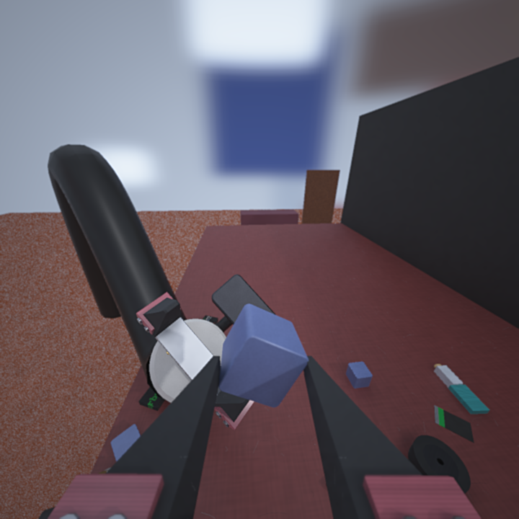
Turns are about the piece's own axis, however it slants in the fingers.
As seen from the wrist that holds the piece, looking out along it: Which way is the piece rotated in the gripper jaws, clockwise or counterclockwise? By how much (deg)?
29 deg clockwise
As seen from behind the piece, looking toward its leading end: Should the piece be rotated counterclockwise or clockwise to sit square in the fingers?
counterclockwise
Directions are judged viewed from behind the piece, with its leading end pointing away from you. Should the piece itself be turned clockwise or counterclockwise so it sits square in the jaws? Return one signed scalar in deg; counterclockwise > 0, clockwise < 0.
29
